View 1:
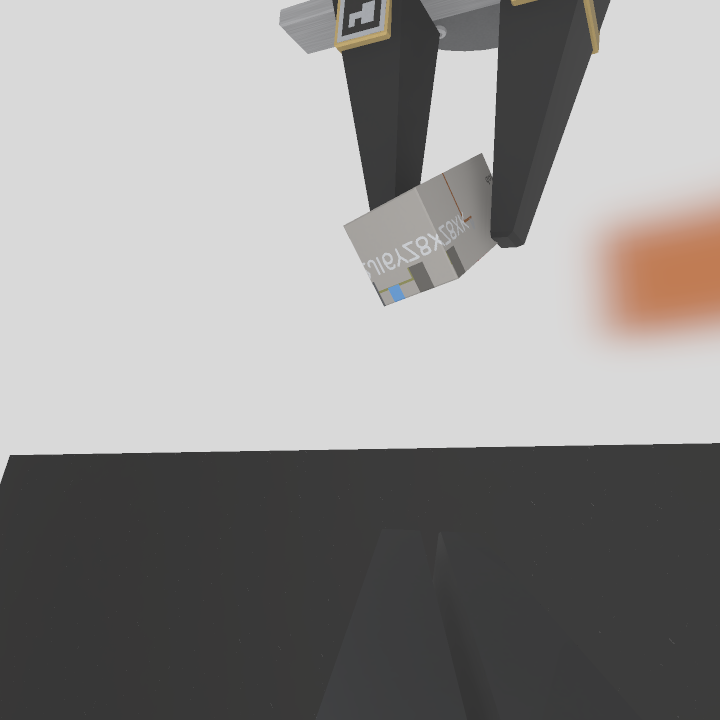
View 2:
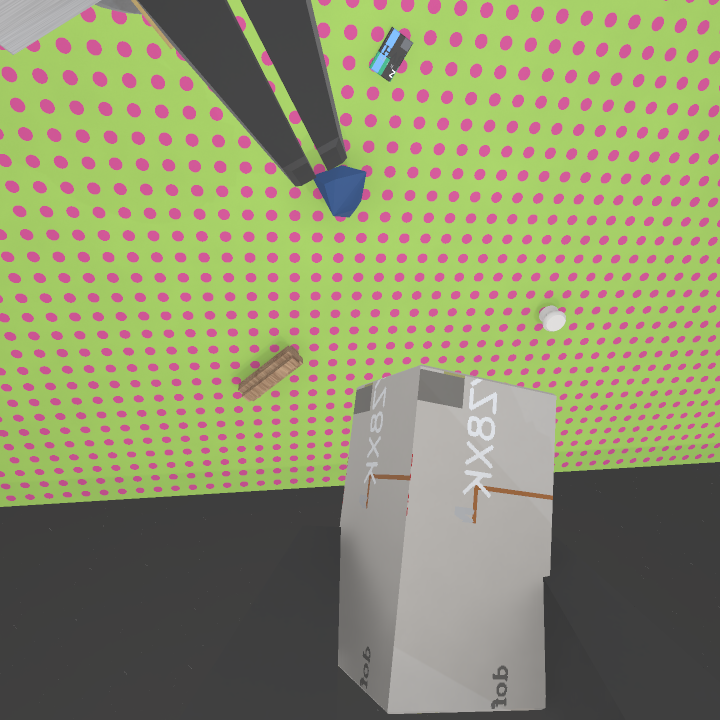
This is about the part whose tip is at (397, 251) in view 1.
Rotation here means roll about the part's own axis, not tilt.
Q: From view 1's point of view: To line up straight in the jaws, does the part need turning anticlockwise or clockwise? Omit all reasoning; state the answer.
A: Clockwise
